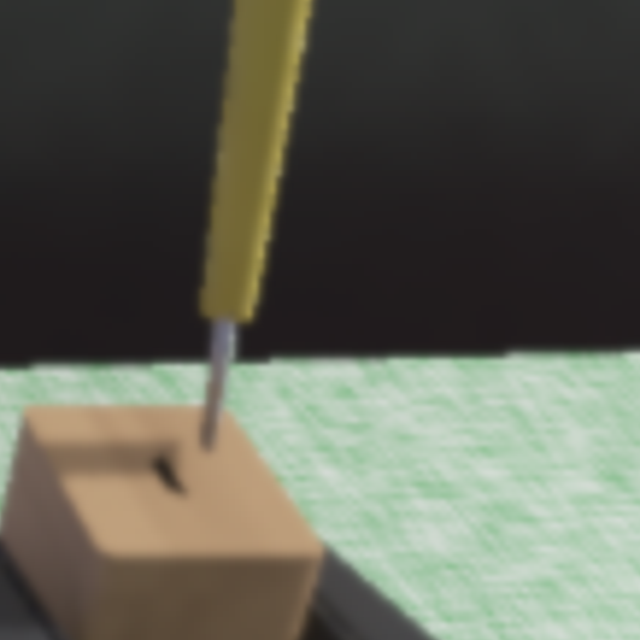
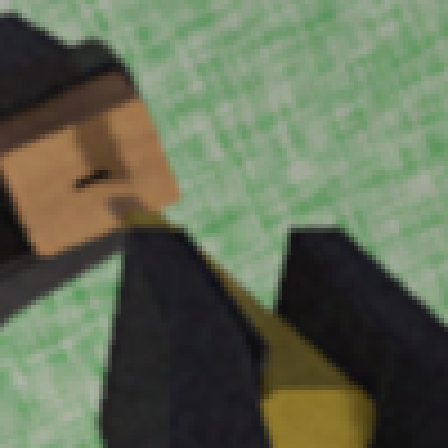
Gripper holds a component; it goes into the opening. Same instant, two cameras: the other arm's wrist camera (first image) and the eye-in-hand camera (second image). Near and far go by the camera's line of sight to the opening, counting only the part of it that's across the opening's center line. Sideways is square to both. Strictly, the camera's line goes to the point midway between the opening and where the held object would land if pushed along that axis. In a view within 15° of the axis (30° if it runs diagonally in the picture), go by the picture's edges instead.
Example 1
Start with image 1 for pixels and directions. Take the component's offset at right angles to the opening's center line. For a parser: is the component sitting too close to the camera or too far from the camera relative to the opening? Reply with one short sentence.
It is too far from the camera.

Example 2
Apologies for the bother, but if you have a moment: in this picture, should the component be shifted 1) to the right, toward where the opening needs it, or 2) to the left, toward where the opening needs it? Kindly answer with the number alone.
2

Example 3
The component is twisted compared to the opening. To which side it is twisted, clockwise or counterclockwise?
Clockwise

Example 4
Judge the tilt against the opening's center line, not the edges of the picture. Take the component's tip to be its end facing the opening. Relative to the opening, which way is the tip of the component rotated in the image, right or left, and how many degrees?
Right, 5.5 degrees

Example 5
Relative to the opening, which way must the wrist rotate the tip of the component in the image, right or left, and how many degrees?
Left, 5.5 degrees

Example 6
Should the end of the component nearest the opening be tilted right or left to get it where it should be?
left
